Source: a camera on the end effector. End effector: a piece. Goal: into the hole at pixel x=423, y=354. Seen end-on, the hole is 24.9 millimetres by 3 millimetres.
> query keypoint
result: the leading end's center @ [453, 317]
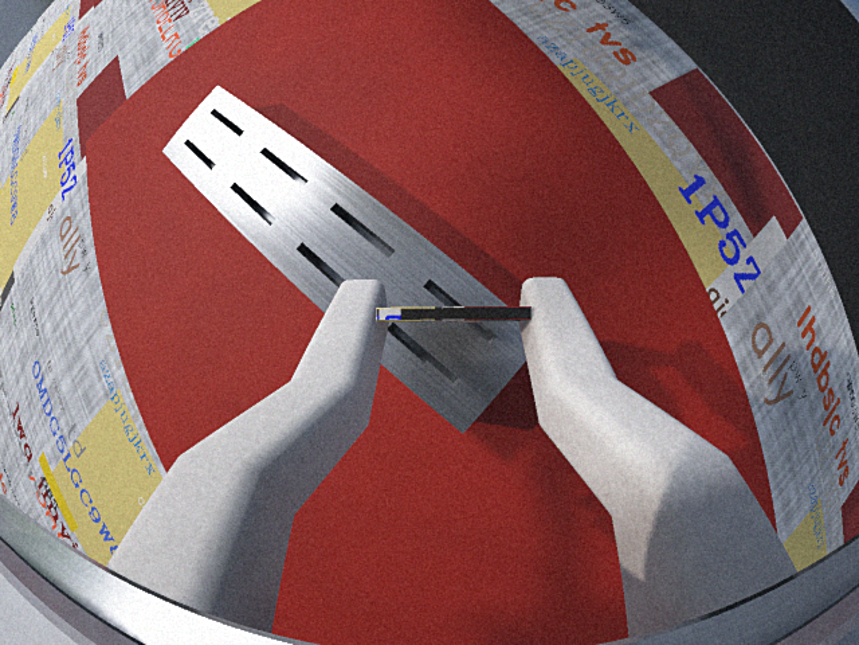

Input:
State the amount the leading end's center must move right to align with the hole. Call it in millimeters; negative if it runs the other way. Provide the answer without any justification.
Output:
-8.4
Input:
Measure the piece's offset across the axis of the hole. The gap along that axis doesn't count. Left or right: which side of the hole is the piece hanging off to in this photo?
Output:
right
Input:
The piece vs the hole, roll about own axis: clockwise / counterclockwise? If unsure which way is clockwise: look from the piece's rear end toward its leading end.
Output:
Counterclockwise
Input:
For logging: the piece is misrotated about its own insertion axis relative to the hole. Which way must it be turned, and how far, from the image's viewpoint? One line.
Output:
clockwise 41 degrees
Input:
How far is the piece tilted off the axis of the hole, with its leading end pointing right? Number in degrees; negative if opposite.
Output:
0
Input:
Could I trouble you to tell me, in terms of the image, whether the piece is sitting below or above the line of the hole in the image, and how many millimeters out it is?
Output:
Above, 9.1 mm
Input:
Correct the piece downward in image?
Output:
Yes
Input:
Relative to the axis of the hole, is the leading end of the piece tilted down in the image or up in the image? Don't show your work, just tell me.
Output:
Up
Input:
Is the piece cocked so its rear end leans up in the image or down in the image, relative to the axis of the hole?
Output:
Down
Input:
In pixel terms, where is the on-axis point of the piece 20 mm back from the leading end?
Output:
[453, 315]
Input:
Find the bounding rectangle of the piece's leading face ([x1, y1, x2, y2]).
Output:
[402, 313, 503, 322]
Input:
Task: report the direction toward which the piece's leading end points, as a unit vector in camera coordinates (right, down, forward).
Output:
[0.06, 0.01, 1.00]
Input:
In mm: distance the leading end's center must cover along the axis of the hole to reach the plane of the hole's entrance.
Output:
Can't tell exactly from nearly end-on: about 10 to 21 mm. A side view would help.
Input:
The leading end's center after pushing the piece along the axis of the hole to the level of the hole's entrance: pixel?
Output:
[453, 321]
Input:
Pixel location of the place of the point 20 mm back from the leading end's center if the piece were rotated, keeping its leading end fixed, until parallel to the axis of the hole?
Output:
[452, 310]
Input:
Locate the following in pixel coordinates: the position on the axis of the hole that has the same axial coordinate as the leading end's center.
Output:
[417, 356]
